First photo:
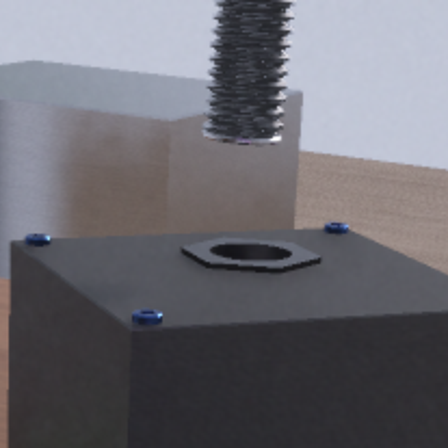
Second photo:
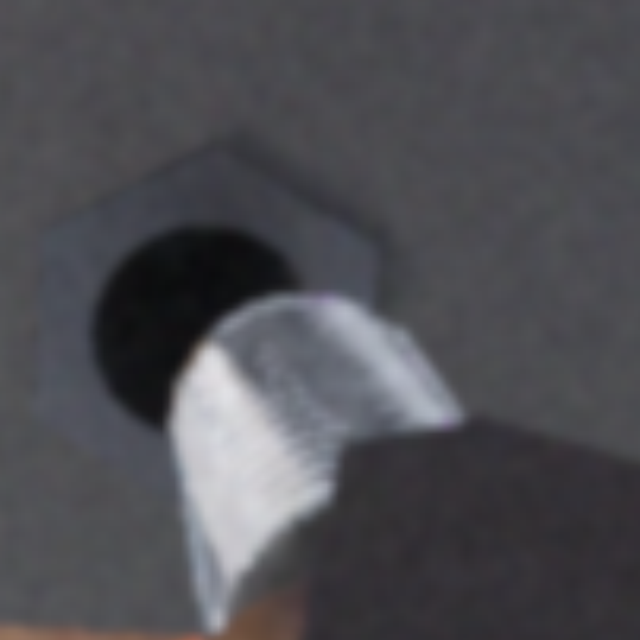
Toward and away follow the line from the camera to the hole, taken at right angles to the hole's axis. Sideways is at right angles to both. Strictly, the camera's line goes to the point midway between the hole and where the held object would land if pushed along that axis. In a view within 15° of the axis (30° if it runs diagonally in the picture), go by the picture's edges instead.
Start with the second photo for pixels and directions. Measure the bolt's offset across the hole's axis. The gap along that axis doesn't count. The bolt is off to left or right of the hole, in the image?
Right
